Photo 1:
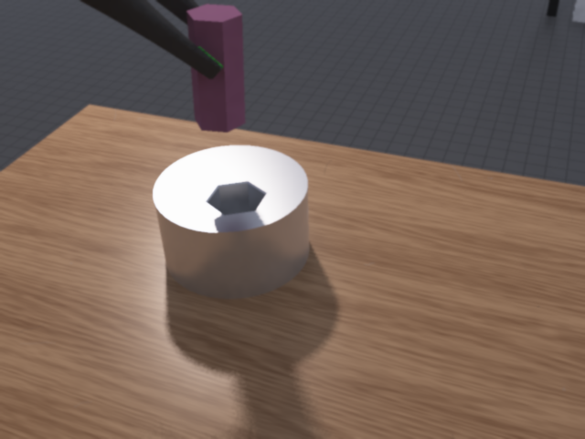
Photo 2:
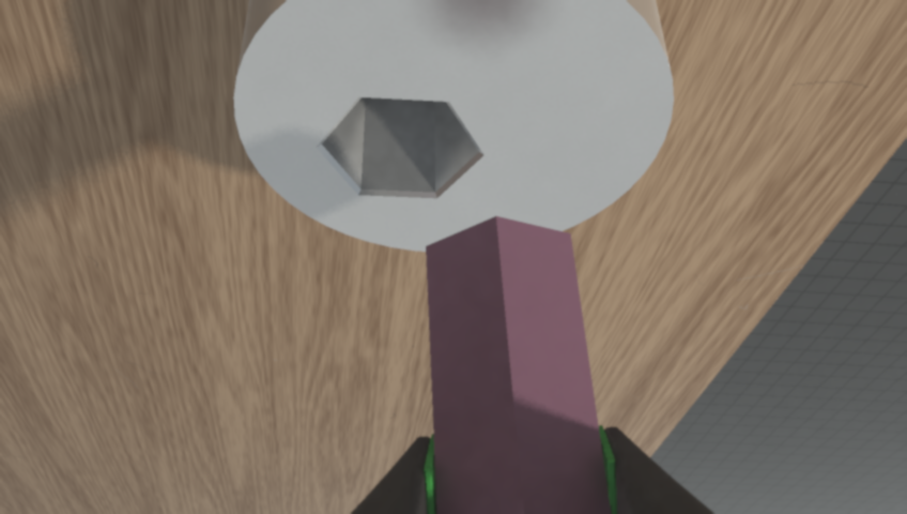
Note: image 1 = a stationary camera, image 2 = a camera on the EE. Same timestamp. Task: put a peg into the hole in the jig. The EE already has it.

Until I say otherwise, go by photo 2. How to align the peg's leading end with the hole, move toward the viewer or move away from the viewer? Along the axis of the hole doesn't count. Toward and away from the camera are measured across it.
Away
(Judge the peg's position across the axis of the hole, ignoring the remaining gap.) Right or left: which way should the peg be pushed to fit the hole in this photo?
It should be pushed to the left.
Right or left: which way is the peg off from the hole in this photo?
It's off to the right.
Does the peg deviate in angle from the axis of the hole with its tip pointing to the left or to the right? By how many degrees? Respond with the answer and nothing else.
2° left
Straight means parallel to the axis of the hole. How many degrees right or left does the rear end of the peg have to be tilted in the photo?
2° left.
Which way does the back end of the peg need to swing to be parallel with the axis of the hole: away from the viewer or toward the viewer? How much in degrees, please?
2° toward
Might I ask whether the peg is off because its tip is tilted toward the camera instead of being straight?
Yes
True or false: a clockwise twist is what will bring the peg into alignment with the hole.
False
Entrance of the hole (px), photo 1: (236, 197)
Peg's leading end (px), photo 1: (219, 121)
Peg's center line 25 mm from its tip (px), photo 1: (217, 80)
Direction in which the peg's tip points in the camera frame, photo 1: [-0.01, 0.82, 0.57]
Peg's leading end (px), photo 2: (499, 262)
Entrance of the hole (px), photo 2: (400, 151)
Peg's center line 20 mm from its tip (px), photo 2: (508, 359)
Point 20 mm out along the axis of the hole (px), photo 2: (399, 224)
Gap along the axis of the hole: 38.6 mm
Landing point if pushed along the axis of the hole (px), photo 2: (491, 109)
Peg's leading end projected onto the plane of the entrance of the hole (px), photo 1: (225, 177)
